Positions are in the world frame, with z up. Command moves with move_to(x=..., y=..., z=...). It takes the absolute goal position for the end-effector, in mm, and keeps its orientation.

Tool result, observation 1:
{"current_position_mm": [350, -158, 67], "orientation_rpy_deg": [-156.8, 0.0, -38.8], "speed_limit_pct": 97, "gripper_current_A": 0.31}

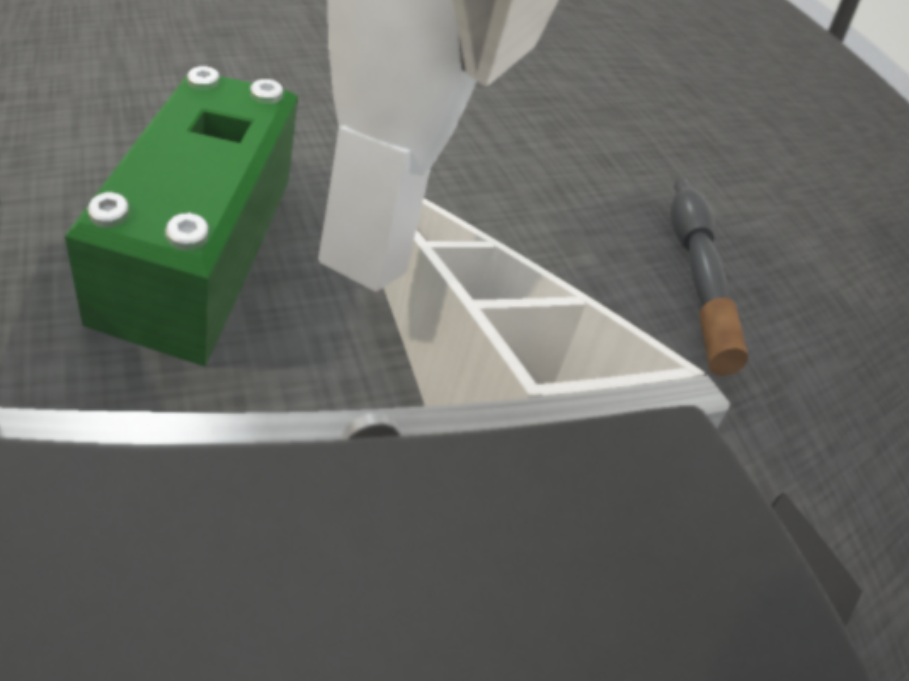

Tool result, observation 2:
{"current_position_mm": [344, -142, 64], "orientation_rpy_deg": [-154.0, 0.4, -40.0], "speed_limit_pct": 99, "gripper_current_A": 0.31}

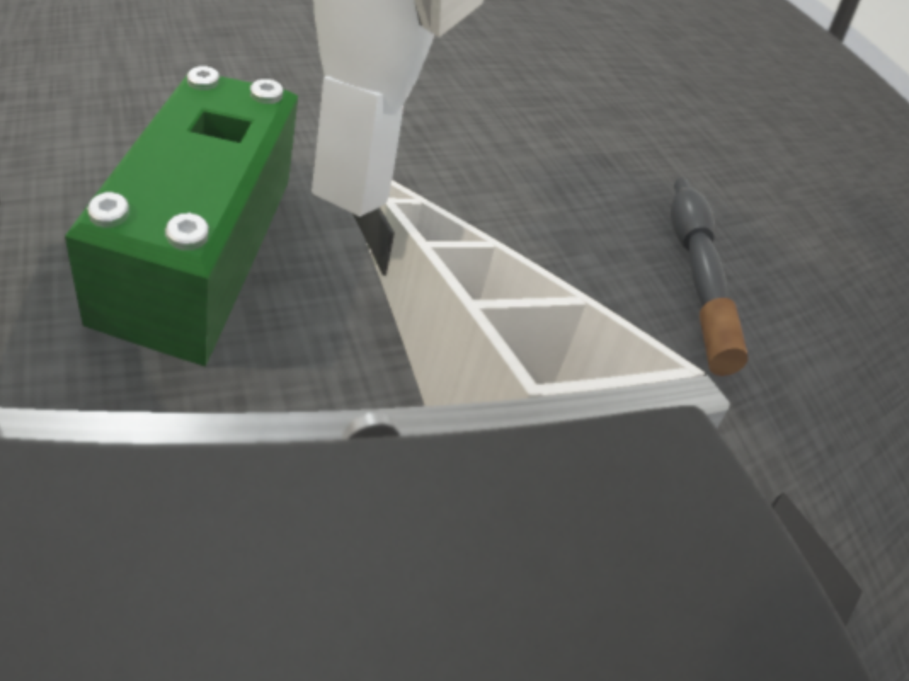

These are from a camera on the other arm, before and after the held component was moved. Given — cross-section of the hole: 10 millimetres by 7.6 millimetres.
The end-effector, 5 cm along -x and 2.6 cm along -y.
move_to(x=294, y=-168, z=64)

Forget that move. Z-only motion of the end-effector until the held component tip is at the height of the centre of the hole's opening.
move_to(x=344, y=-142, z=58)
